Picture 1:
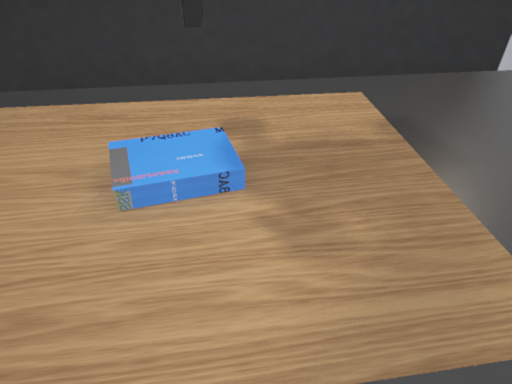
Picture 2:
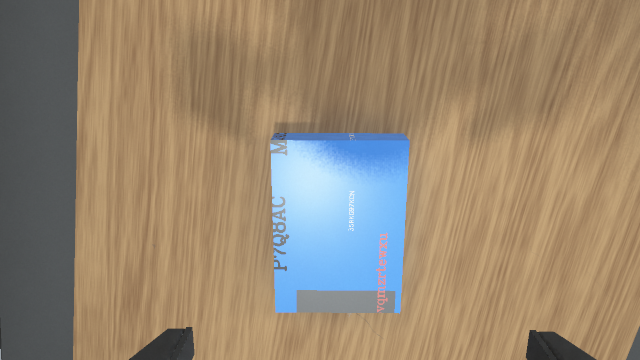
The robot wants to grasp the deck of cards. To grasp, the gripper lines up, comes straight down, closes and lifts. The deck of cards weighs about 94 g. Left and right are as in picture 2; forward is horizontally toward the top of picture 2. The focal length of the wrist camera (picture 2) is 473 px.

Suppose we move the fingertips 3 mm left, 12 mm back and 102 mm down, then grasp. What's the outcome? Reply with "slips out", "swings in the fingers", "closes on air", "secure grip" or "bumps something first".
closes on air
